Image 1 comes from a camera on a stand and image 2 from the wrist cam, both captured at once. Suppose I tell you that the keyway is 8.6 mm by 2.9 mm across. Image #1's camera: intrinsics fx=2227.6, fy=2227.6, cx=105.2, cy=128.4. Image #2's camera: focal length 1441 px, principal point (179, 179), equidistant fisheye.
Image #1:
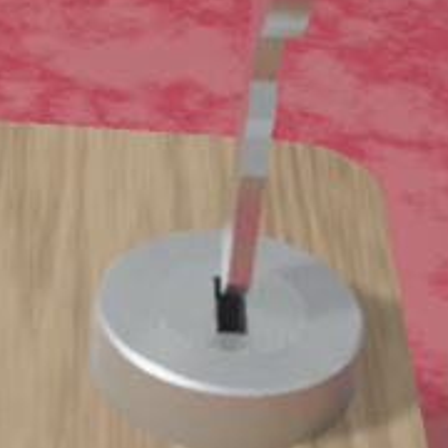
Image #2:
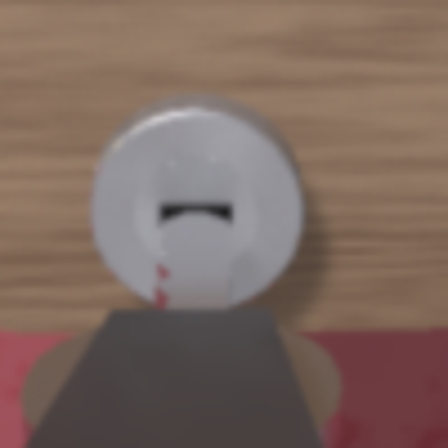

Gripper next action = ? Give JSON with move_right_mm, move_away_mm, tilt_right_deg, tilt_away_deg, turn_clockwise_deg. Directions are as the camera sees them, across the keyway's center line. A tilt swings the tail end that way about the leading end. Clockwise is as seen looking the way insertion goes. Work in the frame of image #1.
{"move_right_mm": -0.1, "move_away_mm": 0.0, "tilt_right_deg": 0, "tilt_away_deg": 0, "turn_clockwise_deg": 0}
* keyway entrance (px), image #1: (230, 305)
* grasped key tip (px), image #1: (233, 286)
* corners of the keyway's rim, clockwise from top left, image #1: (213, 276), (243, 278), (248, 335), (216, 333)
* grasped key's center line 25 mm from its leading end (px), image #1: (265, 50)
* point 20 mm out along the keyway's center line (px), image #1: (255, 121)
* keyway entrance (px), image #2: (196, 215)
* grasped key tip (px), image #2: (195, 222)
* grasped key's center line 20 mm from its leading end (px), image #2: (189, 294)
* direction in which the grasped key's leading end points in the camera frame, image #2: [0.04, -0.33, 0.94]
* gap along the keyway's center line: 2.2 mm
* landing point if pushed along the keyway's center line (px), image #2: (196, 215)
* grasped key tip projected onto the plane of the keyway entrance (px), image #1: (231, 305)
